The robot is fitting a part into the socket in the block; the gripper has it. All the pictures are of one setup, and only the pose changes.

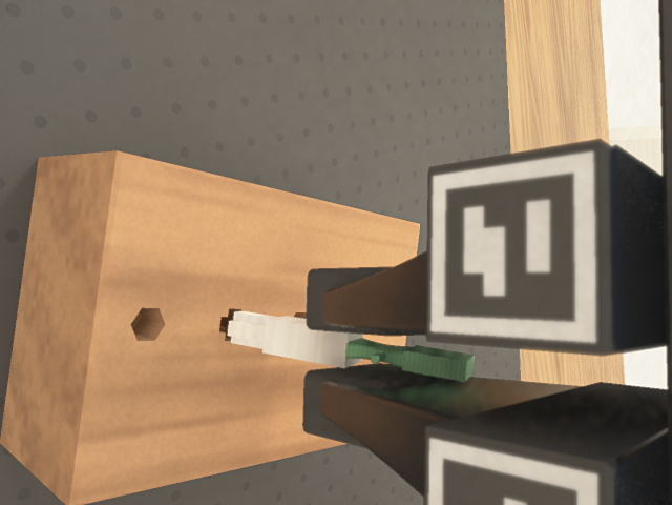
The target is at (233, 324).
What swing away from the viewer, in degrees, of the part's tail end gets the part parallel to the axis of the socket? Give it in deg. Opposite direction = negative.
-20
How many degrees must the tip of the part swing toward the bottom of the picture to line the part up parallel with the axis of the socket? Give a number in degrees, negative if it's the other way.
-5
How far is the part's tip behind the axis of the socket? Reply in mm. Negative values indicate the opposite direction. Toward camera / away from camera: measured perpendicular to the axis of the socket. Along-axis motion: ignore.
-1.1
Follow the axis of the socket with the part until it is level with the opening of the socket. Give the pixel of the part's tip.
(228, 324)
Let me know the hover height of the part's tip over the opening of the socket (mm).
2.4

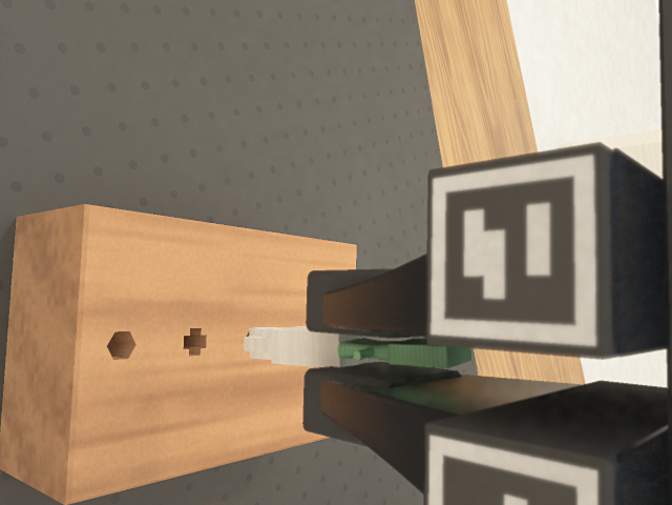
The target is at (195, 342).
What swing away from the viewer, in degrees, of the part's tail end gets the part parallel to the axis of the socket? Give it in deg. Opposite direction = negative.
-3
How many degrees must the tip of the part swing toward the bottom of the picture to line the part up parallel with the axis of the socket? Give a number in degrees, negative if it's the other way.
-2
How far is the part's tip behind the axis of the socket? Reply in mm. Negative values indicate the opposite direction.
-2.8
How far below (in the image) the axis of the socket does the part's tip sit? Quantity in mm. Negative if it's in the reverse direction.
-1.2
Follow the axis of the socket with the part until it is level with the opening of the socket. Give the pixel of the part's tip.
(185, 335)
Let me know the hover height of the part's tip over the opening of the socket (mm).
21.7

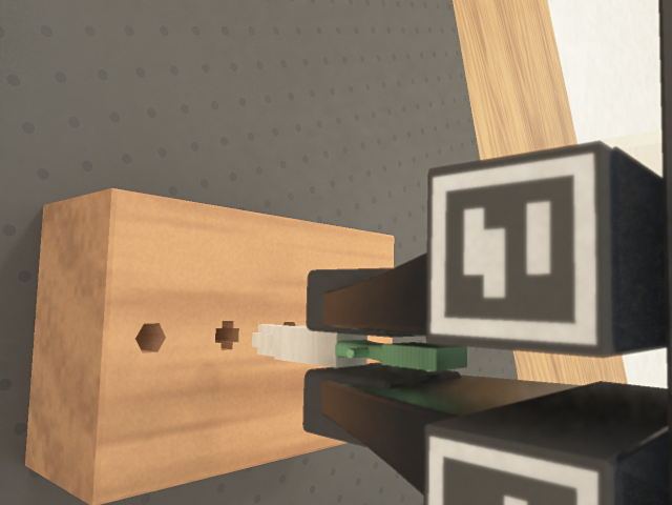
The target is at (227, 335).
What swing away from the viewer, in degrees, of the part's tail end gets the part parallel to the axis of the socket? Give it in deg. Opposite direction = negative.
0
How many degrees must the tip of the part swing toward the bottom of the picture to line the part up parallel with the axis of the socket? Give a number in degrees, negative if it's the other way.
0
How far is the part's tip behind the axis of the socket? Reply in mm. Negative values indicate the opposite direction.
0.0
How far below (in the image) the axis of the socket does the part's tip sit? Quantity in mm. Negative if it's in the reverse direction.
0.0
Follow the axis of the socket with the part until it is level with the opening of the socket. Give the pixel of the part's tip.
(227, 335)
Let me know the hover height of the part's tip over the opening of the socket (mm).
11.2

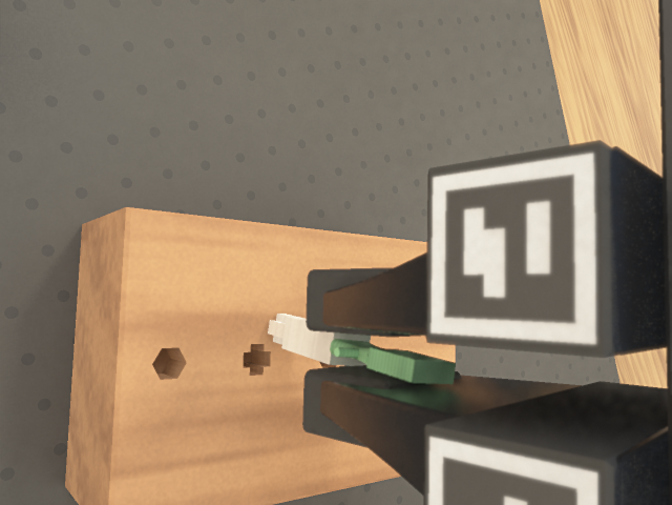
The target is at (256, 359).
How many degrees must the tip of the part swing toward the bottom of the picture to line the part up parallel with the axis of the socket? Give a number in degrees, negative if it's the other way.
5
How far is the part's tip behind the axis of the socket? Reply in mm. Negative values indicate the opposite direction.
3.7
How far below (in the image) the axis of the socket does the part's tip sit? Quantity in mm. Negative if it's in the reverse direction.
-6.6
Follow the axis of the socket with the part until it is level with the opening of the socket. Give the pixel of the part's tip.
(279, 327)
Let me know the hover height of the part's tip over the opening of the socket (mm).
0.4

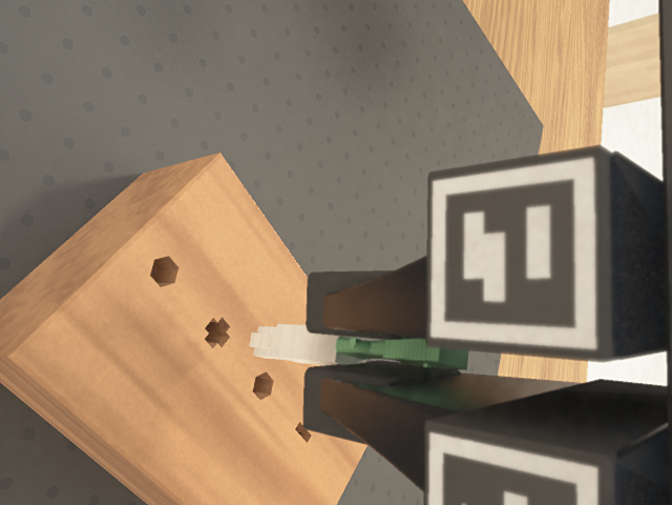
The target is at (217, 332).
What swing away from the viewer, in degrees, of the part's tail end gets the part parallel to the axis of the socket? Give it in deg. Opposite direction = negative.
-1
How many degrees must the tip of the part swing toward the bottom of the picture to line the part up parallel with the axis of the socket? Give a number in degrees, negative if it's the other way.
-1
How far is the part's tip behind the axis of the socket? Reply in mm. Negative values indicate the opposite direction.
2.2
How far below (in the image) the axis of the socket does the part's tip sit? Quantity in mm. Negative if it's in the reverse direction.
0.9
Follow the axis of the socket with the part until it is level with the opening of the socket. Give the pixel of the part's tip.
(225, 338)
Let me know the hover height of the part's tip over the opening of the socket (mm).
11.0

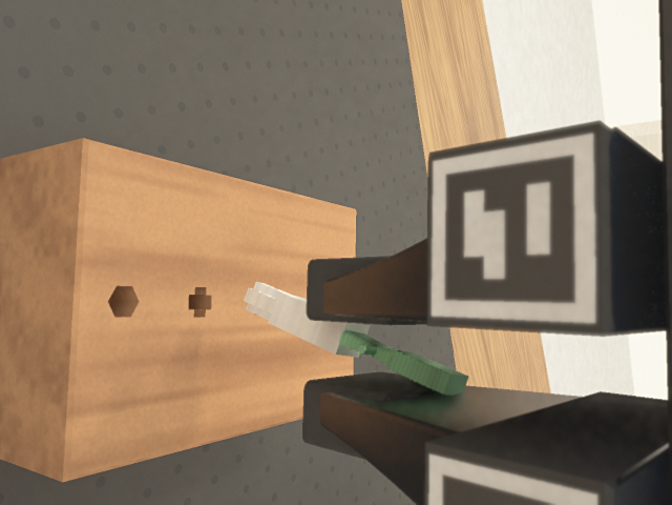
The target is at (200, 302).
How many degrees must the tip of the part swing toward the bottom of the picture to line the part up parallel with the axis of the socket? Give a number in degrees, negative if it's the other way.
17
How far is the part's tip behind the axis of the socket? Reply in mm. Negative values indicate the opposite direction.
2.3
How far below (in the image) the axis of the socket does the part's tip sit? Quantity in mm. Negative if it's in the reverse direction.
-1.4
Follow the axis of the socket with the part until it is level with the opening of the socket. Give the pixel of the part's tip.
(209, 295)
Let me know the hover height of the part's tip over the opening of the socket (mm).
12.1

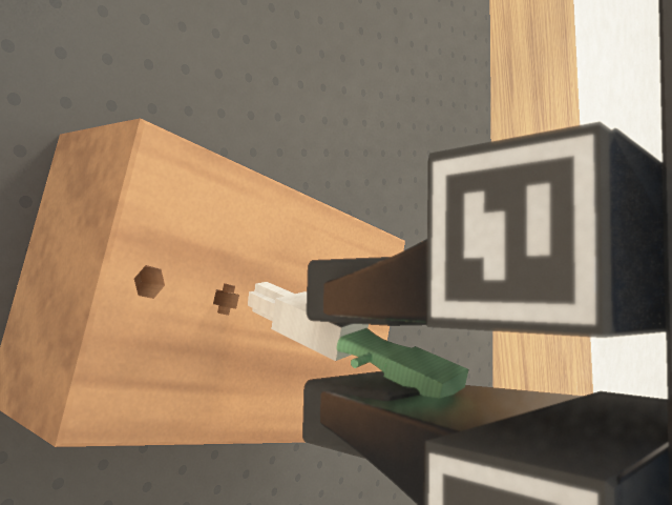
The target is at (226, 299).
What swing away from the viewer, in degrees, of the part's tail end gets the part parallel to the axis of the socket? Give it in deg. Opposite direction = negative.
-6
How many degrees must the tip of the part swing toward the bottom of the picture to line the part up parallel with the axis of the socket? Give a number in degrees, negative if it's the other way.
12
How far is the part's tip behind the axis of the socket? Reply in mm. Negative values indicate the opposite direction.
1.4
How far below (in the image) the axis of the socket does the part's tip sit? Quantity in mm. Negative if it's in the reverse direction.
-1.6
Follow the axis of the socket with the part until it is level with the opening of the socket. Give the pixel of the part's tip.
(233, 292)
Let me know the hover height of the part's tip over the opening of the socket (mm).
7.4

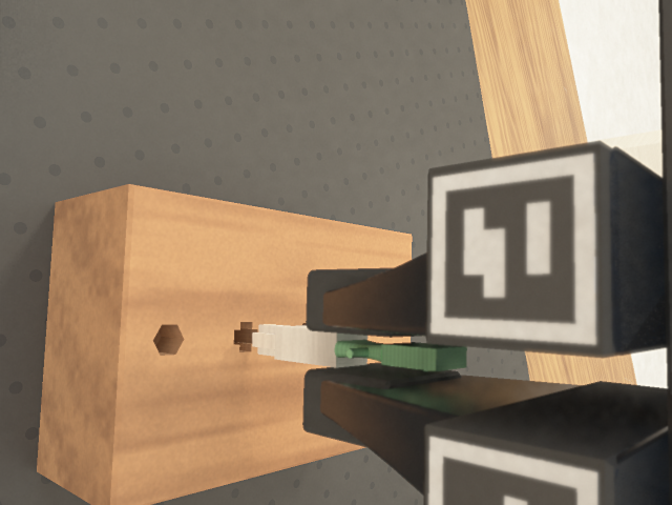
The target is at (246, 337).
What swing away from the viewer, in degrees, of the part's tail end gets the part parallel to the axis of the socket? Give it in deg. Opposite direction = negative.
0
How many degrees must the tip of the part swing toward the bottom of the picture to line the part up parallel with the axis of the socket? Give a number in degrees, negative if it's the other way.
0
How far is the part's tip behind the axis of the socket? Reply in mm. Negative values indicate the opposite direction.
-0.1
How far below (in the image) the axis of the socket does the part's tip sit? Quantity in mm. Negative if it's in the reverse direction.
0.0
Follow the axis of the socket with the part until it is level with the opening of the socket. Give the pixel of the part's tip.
(245, 337)
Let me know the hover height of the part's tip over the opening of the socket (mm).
5.4
